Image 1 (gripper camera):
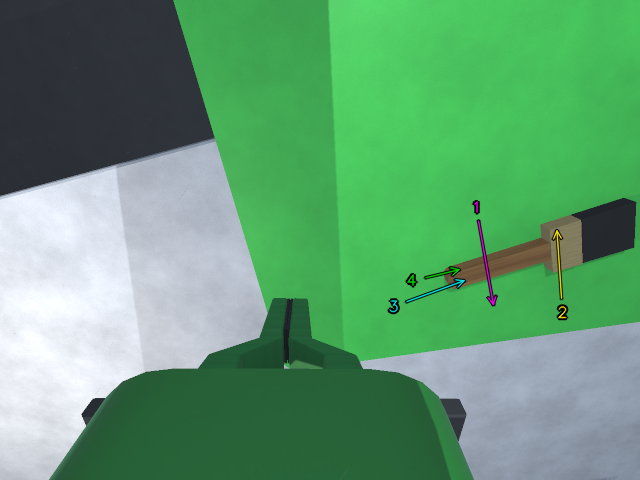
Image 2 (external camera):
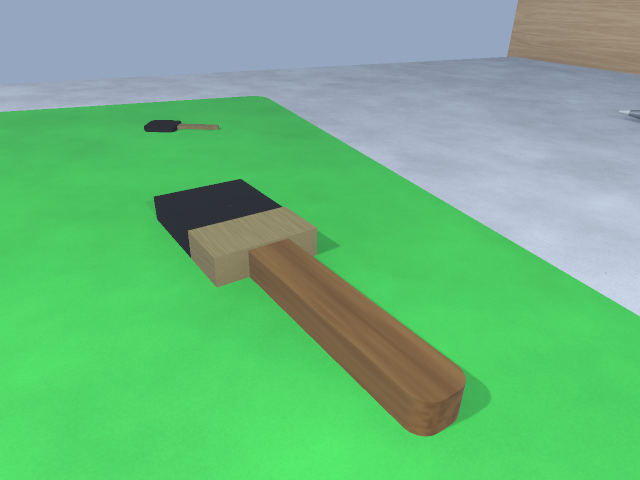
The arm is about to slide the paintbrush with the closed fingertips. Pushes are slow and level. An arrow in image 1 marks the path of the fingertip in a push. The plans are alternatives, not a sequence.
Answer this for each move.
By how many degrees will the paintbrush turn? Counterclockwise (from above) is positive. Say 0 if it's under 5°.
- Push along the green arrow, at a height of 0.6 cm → 0
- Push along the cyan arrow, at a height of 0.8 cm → 0
